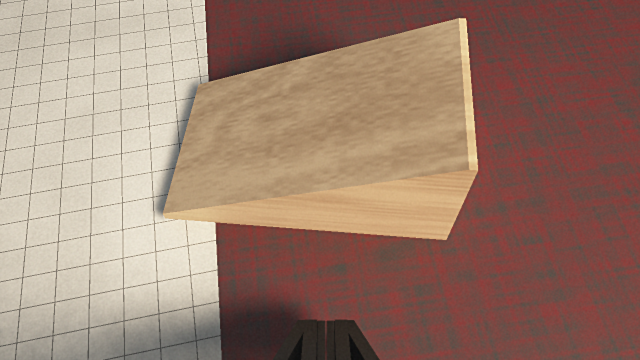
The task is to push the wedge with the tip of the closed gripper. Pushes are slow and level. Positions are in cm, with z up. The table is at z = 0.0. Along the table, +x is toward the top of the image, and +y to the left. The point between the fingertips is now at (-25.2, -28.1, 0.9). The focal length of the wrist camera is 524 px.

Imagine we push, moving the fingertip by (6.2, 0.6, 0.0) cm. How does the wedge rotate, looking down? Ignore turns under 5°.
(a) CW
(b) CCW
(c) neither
a
